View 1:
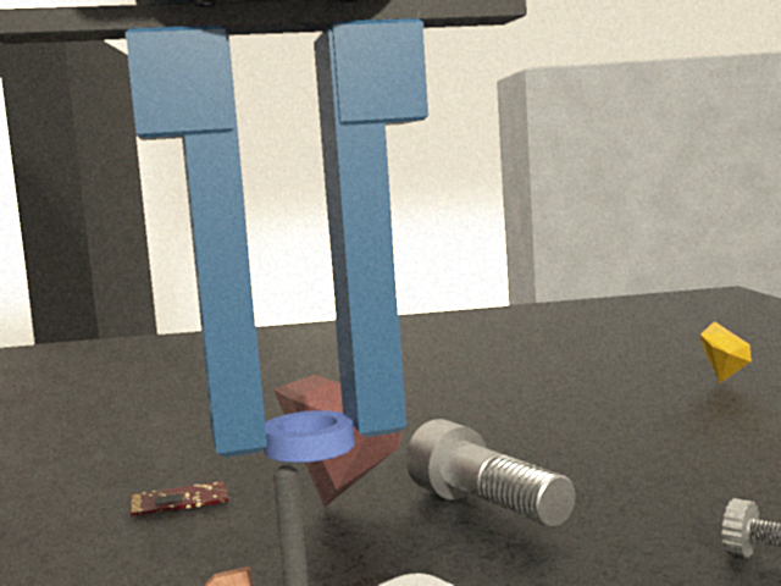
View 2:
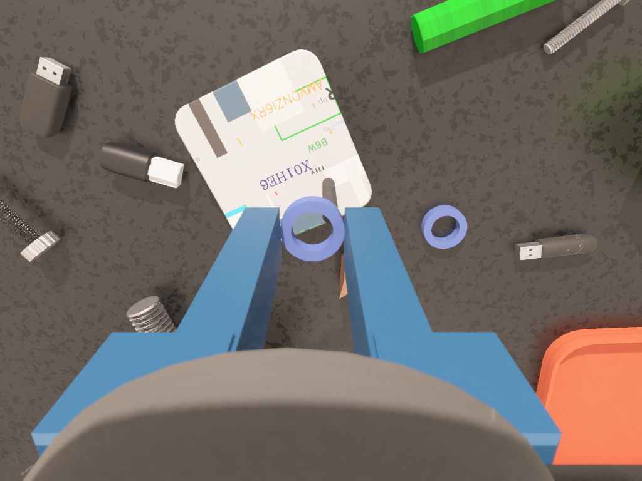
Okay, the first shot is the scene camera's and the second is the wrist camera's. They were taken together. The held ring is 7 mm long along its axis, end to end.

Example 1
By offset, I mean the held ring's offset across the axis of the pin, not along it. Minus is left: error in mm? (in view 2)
-7 mm
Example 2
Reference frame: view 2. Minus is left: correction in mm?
7 mm
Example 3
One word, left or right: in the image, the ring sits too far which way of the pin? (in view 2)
left
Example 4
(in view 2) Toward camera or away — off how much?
2 mm away from the camera.
